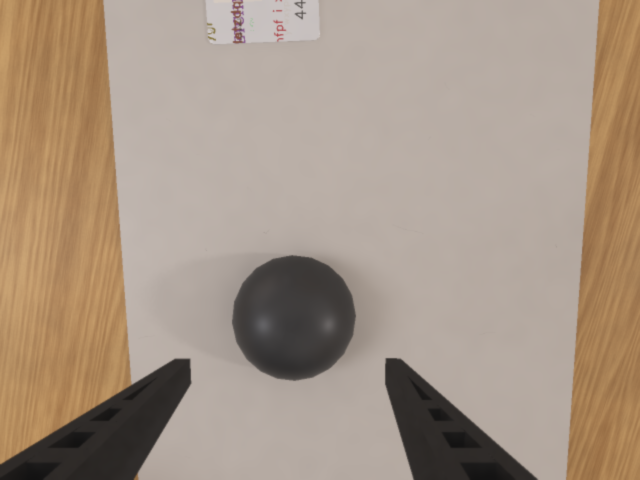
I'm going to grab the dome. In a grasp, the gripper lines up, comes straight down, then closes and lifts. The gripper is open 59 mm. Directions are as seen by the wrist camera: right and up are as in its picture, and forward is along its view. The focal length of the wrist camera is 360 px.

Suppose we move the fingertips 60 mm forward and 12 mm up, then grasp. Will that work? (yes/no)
no
